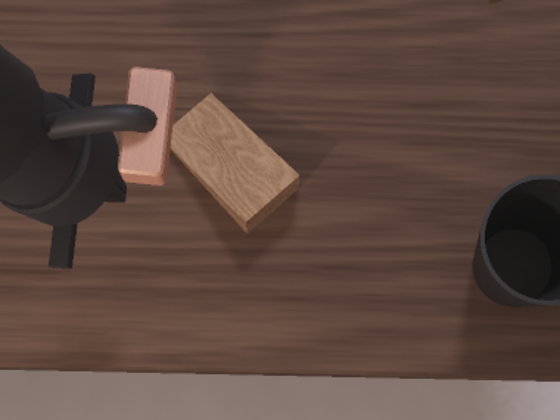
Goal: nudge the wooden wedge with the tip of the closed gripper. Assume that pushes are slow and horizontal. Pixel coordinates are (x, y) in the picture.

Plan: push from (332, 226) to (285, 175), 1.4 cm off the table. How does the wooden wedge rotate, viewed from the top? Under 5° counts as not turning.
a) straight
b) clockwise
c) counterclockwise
c
